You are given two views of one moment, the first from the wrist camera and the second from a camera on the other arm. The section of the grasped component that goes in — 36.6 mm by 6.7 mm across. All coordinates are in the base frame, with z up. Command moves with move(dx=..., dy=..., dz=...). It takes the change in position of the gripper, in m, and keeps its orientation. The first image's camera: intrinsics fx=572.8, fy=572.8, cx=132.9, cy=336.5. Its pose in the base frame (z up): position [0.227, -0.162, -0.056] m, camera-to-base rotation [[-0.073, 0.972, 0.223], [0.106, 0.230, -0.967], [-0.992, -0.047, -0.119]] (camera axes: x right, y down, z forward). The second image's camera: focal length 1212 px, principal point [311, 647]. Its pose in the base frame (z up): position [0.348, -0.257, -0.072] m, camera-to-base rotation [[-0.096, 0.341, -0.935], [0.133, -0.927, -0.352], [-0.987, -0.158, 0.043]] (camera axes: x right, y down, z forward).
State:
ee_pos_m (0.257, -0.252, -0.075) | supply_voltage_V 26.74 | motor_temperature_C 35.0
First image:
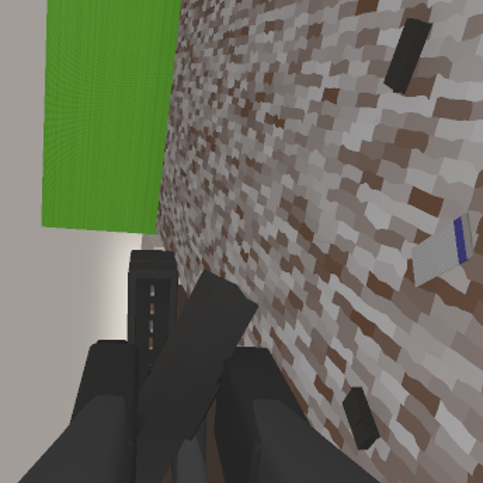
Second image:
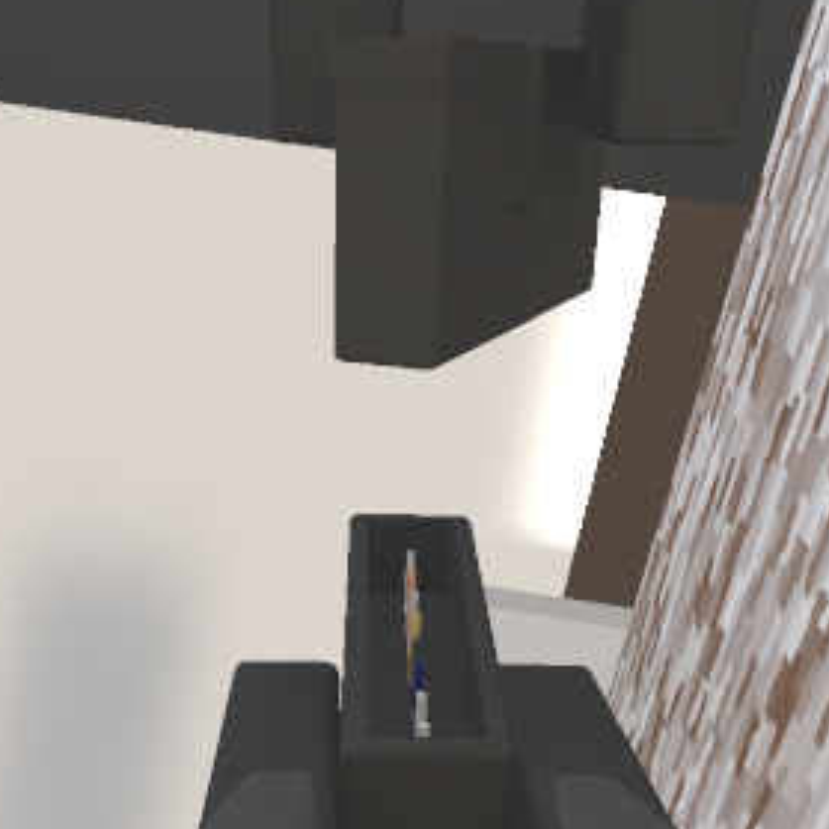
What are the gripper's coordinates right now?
(0.257, -0.252, -0.075)
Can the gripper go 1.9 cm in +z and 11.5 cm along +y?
move(dx=0.000, dy=0.115, dz=0.019)
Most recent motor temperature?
35.0 C
